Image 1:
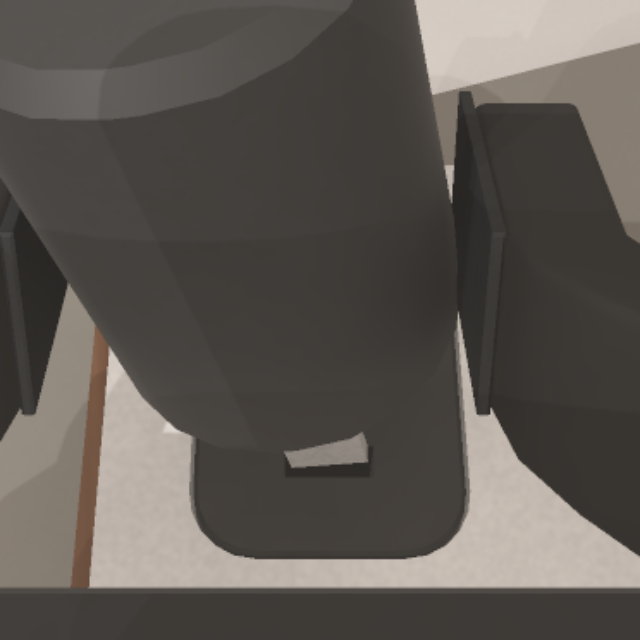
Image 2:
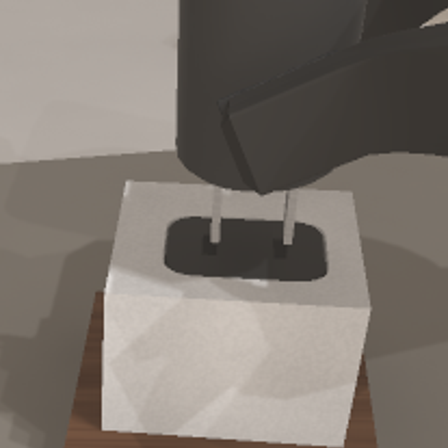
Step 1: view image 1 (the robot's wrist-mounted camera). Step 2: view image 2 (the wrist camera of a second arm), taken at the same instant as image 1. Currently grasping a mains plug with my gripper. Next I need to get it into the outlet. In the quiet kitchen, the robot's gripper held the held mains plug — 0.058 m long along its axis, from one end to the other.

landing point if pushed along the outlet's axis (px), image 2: (249, 246)
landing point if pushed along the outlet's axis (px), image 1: (328, 399)
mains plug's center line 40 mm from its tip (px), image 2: (269, 19)
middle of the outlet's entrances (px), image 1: (328, 391)

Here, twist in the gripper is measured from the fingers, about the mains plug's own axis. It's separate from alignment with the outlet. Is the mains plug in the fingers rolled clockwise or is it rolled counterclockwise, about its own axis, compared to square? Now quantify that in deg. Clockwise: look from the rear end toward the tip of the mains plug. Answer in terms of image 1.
0 degrees
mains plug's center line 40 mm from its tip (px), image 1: (220, 103)

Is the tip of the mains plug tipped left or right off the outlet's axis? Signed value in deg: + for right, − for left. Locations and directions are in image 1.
11
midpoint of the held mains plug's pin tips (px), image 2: (251, 234)
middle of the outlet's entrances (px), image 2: (245, 246)
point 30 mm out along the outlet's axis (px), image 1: (337, 210)

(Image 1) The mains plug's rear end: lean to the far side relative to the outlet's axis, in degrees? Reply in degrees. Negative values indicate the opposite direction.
1

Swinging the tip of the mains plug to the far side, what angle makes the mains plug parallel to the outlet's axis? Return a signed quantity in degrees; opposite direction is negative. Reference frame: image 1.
1

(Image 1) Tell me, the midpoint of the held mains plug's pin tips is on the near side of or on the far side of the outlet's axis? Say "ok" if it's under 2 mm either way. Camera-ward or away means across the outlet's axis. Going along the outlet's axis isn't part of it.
ok
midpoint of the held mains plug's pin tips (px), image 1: (329, 387)

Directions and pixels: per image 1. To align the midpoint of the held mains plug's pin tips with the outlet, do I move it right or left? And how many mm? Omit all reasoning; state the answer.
left, 0.1 mm
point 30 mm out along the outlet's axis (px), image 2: (264, 80)
